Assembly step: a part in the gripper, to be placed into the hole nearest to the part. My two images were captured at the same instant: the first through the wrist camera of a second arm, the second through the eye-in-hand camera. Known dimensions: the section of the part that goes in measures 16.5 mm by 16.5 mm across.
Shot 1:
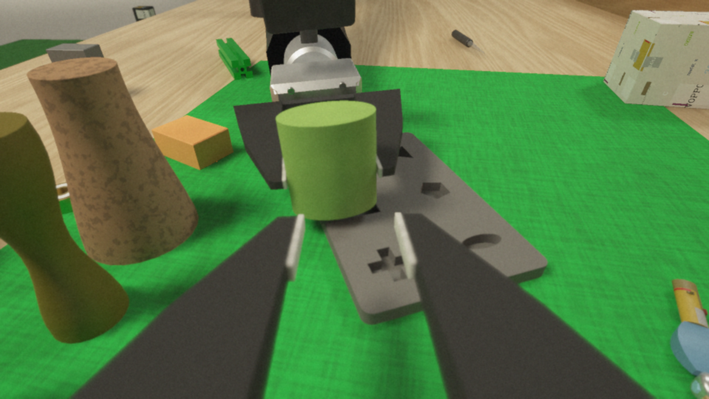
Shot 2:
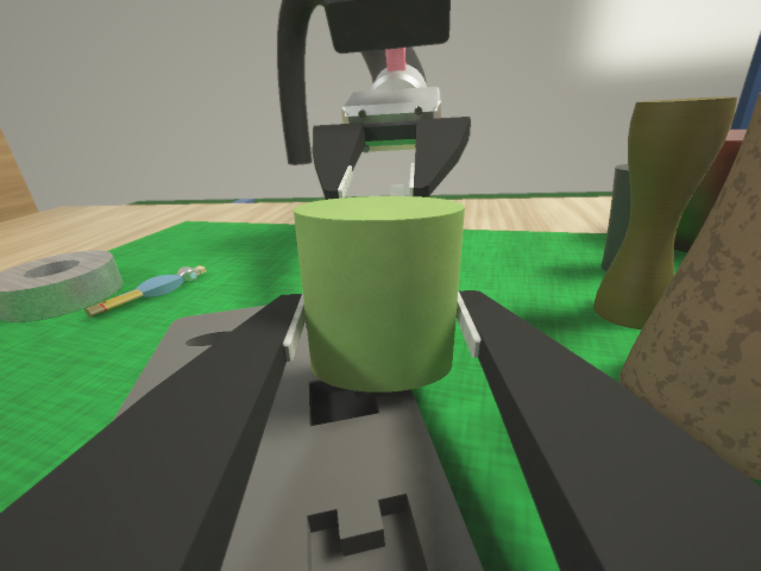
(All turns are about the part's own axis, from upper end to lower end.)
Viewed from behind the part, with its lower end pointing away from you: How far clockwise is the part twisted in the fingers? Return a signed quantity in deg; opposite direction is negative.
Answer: 0
